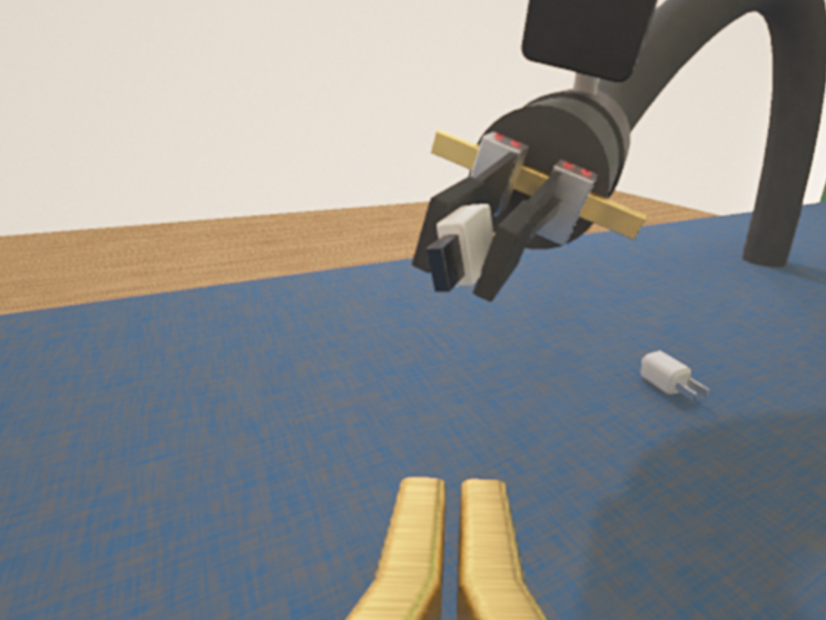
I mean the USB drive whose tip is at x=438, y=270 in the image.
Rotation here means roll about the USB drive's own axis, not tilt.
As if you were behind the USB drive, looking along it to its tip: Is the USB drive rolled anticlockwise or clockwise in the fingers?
Clockwise

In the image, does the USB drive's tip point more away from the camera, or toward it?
Toward

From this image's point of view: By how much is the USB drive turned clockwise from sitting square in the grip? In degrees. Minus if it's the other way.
-28

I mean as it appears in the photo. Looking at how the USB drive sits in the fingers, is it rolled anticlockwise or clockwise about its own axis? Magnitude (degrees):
Anticlockwise, 28°
